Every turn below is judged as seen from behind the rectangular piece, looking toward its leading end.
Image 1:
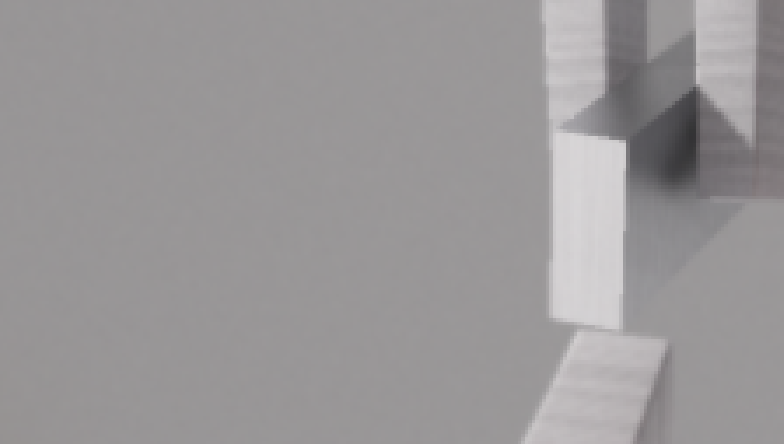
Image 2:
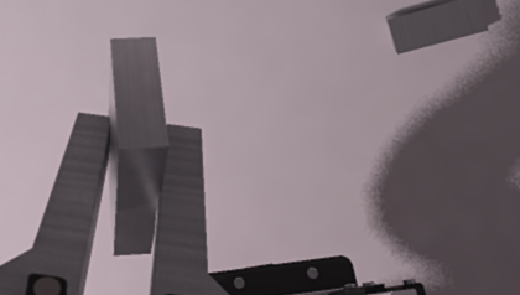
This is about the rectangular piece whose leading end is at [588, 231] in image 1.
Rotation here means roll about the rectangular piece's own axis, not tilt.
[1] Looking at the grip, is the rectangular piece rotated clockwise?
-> no
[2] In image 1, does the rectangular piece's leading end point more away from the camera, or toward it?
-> toward
